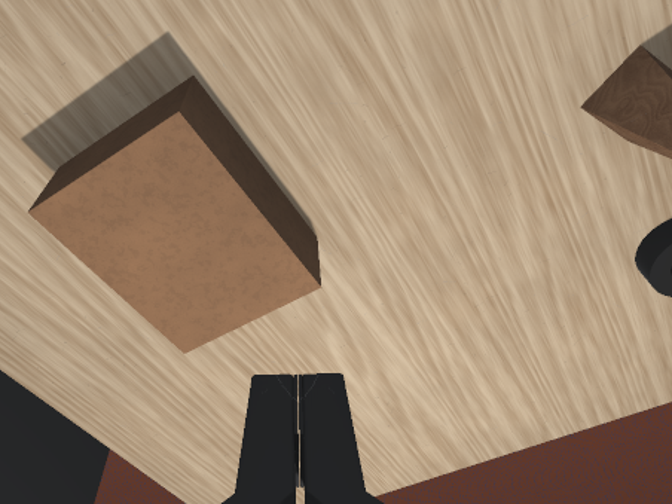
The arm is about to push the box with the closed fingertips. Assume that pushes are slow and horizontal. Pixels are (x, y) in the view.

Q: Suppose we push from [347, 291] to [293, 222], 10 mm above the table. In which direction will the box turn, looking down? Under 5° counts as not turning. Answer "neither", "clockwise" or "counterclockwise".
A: counterclockwise
